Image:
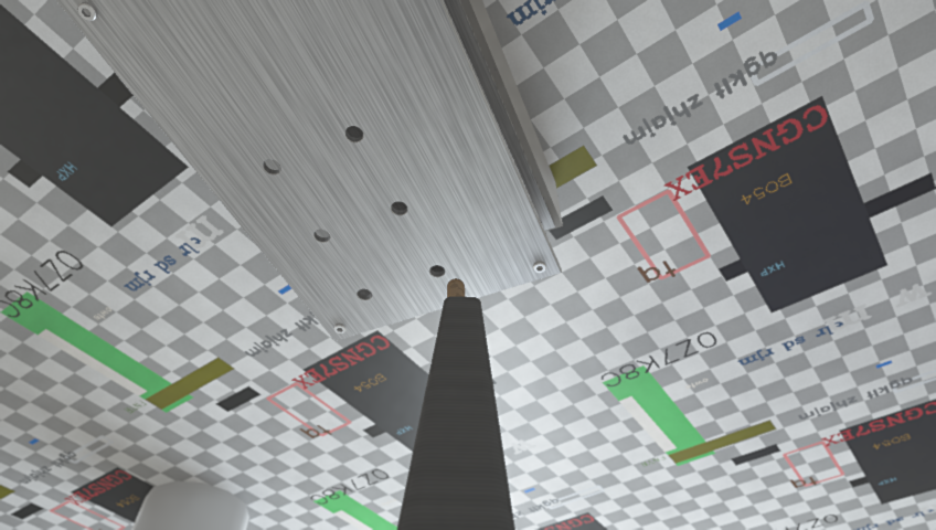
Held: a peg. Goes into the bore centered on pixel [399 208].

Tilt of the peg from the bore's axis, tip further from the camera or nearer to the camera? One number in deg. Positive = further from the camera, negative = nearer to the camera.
20
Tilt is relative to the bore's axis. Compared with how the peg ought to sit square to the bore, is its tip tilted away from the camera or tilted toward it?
Away from the camera
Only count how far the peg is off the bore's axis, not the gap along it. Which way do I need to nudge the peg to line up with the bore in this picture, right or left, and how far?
Left, 16.8 mm
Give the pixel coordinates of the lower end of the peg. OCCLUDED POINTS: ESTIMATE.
(455, 285)
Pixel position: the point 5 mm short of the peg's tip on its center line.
(456, 293)
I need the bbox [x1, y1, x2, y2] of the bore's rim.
[390, 201, 407, 215]
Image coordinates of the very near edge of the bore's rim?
(399, 201)
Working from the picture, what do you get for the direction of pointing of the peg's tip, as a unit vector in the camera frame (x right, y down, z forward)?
[-0.03, -0.35, 0.94]
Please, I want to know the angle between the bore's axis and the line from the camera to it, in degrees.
36
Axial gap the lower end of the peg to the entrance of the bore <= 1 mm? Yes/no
no
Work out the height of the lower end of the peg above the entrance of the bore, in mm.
31.9
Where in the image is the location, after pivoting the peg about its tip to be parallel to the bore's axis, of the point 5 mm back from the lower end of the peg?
(455, 299)
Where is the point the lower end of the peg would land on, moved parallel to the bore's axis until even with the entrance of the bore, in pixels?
(458, 210)
